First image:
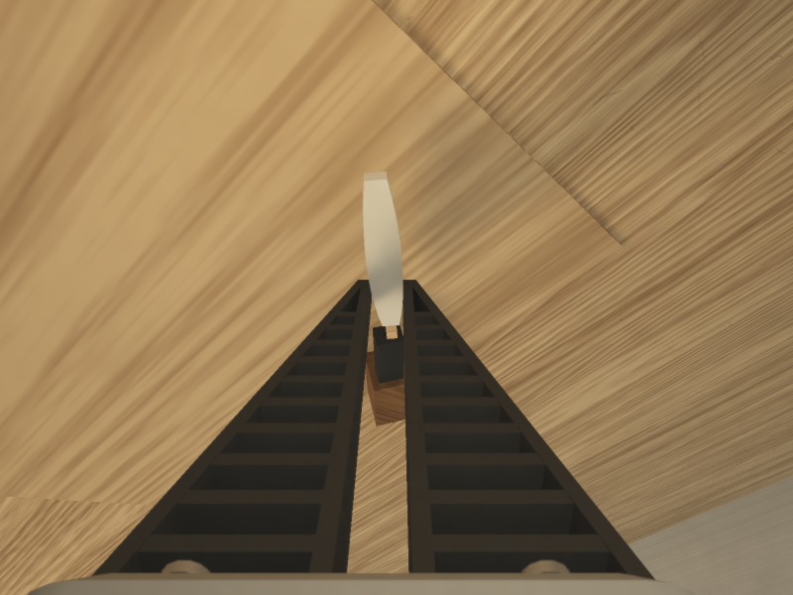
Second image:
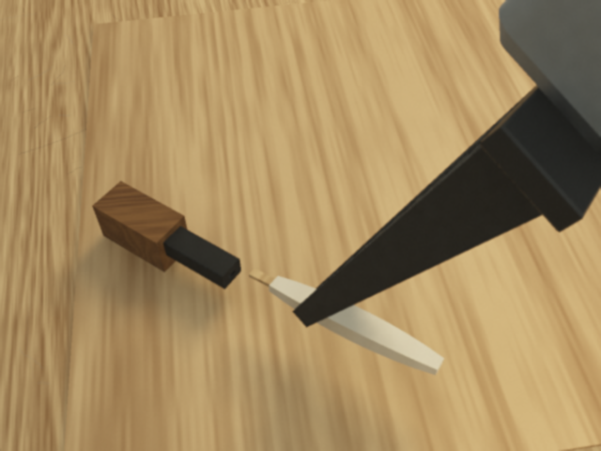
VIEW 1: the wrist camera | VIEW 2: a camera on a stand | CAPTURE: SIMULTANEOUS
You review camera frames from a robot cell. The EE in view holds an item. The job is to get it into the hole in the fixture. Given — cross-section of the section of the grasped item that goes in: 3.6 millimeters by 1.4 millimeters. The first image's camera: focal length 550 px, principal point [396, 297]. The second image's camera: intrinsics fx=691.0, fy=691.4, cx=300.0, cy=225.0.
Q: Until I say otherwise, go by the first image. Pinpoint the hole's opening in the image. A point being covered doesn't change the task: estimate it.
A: [388, 333]
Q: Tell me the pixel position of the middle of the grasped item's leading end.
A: [392, 336]
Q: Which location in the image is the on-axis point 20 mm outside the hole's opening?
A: [387, 300]
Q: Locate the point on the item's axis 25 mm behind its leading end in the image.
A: [387, 293]
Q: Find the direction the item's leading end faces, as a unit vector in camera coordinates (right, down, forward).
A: [0.05, 0.60, 0.80]
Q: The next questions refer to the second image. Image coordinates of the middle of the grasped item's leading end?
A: [251, 272]
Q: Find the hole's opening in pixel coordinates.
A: [232, 274]
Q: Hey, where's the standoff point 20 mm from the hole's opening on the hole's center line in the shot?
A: [276, 299]
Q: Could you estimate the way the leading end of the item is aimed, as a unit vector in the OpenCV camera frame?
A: [-0.85, -0.39, 0.34]
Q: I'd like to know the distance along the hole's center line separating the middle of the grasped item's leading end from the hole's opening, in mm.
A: 9.4 mm
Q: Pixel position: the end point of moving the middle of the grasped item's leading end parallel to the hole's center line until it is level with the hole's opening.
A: [230, 260]
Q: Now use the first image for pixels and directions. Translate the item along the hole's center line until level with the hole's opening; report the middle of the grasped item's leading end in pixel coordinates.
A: [392, 351]
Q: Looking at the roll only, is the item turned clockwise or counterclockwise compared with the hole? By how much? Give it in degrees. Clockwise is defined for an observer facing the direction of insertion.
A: Can't tell exactly from this view: probably between 17.0° clockwise and 12.0° counterclockwise. I'd look again from closer, or from another side.
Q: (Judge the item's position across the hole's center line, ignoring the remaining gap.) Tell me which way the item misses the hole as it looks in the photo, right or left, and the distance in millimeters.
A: Right, 1.4 millimeters
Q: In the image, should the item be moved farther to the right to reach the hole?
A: No
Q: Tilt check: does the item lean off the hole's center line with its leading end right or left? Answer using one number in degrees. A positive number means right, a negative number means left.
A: 2.8
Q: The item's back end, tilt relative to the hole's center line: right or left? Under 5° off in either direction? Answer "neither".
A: neither
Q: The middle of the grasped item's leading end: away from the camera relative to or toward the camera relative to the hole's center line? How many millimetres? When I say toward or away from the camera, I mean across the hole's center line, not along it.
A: toward, 7.6 mm
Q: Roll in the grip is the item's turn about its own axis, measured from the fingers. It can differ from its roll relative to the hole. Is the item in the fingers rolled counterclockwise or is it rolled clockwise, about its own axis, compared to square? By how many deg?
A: Can't tell exactly from this view: somewhere between 18.0° clockwise and 11.0° counterclockwise. A closer look or another angle would help.
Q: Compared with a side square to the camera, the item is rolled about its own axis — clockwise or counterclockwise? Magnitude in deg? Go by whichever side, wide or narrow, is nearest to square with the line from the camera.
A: Can't tell exactly from this view: somewhere between 27.0° clockwise and 2.0° counterclockwise. A closer look or another angle would help.
